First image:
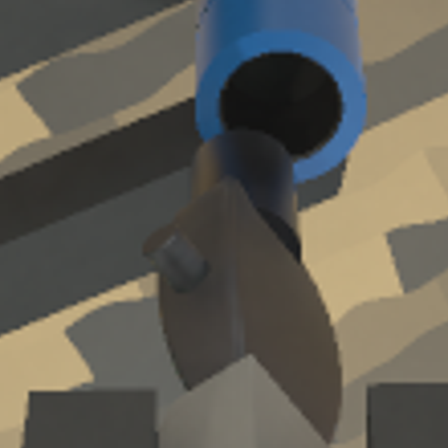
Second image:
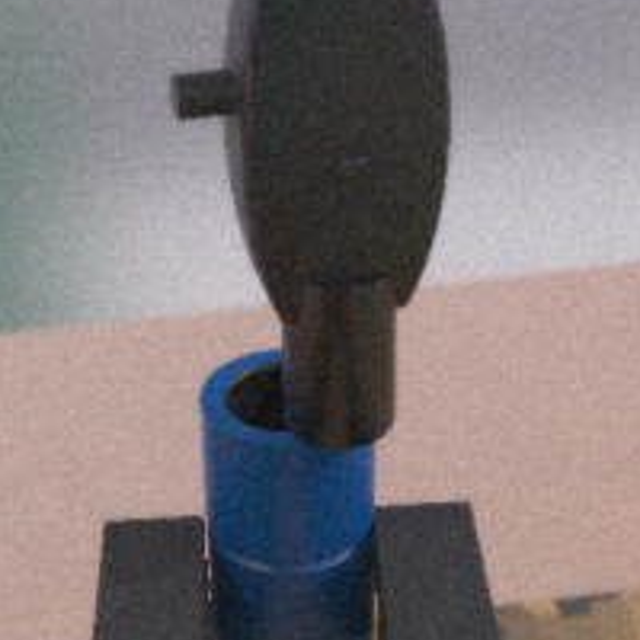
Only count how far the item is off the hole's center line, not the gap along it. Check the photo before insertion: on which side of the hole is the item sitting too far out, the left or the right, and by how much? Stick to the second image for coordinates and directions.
The right, 4 mm

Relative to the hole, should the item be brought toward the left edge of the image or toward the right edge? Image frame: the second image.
It should be brought toward the left edge.

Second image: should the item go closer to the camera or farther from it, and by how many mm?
farther from the camera, 4 mm

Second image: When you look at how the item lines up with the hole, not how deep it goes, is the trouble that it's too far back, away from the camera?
No
